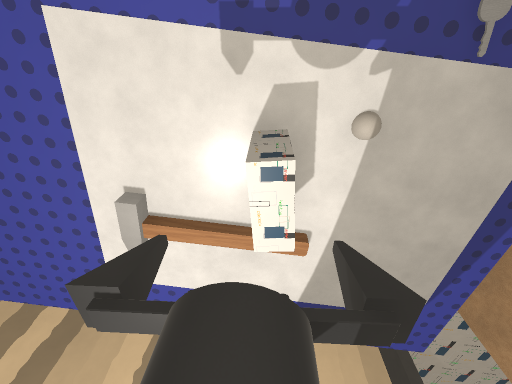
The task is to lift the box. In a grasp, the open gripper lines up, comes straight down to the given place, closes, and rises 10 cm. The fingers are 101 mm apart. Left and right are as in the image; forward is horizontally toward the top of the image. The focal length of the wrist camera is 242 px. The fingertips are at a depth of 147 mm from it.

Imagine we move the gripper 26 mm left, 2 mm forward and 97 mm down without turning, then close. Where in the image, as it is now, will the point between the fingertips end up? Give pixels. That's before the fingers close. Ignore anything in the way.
(229, 172)

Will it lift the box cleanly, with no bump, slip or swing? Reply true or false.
false

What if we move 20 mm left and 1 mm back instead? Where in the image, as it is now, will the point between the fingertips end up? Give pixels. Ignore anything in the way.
(217, 242)

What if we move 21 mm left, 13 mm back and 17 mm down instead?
(221, 239)

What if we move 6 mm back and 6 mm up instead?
(248, 256)

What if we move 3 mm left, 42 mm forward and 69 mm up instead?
(218, 286)

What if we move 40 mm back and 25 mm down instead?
(252, 260)

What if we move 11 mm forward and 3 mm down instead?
(249, 225)

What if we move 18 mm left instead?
(218, 241)

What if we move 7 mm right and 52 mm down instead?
(262, 199)
